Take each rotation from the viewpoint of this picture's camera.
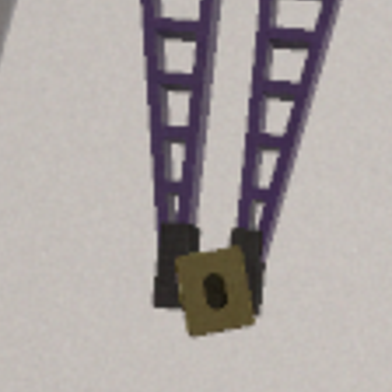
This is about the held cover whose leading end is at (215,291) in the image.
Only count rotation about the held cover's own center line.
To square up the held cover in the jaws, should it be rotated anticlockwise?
No

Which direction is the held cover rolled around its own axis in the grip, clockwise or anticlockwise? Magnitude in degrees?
Anticlockwise, 16.6 degrees
